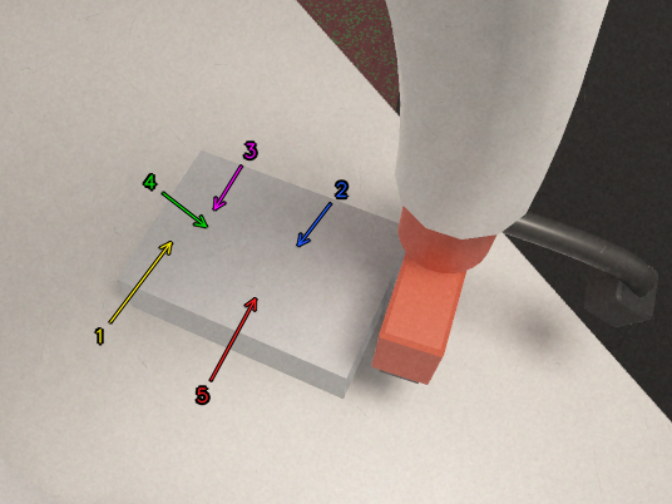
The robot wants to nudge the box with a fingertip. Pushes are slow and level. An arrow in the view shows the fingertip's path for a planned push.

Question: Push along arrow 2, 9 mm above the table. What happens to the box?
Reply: It slides along with almost no turn.
